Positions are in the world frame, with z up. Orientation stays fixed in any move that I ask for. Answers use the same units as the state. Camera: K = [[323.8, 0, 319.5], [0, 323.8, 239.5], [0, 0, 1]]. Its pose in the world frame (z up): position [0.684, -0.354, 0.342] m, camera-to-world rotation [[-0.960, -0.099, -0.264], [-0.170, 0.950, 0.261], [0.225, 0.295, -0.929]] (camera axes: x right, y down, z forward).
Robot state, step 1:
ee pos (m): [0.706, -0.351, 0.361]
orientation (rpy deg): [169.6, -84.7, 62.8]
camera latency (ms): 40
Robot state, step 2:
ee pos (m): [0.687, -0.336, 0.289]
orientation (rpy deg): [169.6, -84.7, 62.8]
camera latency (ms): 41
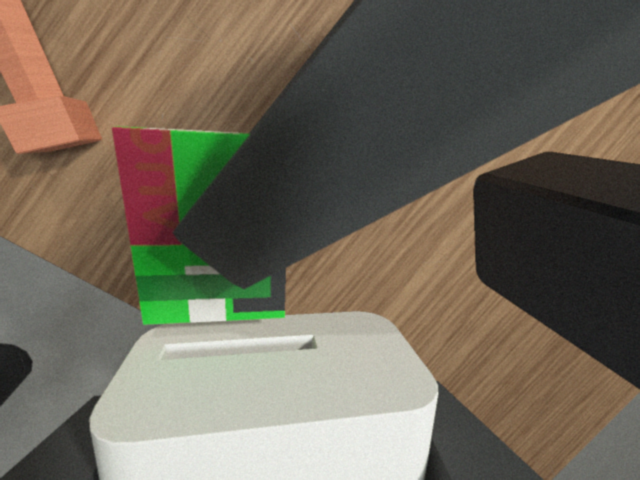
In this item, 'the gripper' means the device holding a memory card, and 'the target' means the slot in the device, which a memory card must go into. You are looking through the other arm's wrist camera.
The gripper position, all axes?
[0.687, -0.336, 0.289]

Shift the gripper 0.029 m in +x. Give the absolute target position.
[0.716, -0.336, 0.289]

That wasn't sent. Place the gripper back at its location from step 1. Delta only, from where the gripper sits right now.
[0.019, -0.015, 0.072]
